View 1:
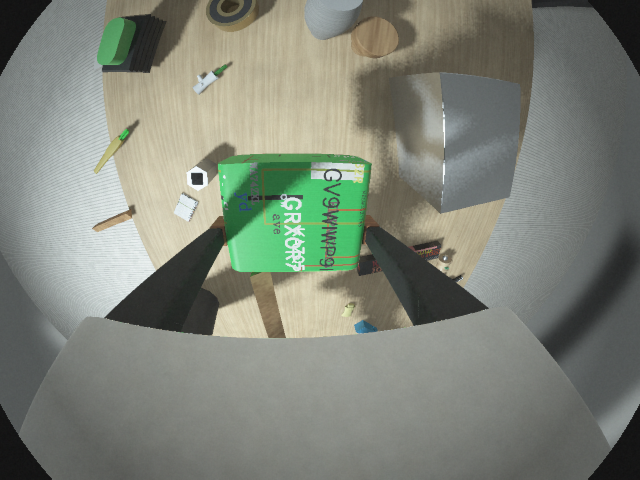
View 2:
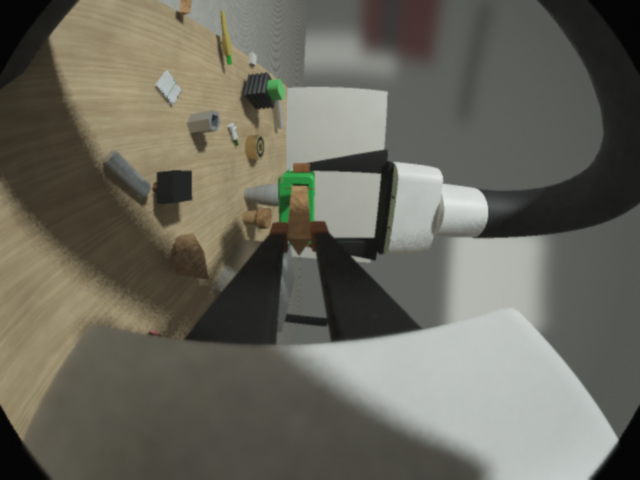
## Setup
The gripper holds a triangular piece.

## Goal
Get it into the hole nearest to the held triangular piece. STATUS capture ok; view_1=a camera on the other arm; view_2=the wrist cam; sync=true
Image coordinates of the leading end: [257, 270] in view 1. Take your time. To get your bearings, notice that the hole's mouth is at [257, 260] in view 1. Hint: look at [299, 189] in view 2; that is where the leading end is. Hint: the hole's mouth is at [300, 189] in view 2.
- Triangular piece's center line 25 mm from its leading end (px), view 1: [265, 301]
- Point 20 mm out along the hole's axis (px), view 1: [261, 286]
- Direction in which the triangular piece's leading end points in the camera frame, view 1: [-0.07, -0.90, -0.42]
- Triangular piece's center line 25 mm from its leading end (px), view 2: [299, 199]
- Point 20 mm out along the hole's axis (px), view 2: [298, 193]
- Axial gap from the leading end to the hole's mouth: 7 mm
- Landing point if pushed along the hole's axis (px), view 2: [300, 188]
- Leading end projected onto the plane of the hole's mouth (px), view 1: [256, 260]
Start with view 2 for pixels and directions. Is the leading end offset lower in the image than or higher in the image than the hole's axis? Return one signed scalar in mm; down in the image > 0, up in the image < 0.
-1
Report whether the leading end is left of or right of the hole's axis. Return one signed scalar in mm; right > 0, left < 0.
0
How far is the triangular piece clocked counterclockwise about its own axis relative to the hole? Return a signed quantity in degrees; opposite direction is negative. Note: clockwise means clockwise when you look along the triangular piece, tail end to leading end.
-1
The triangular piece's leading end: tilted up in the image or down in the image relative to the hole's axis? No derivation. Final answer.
Up
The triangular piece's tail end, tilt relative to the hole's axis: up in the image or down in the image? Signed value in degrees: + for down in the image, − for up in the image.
6
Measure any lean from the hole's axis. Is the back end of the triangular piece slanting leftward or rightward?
It slants rightward.
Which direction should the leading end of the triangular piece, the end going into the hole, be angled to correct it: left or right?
right
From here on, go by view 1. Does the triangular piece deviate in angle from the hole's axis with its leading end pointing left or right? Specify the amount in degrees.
5 degrees left
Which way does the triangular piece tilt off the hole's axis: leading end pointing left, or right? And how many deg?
5 degrees left
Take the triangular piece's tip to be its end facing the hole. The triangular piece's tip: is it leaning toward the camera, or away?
away
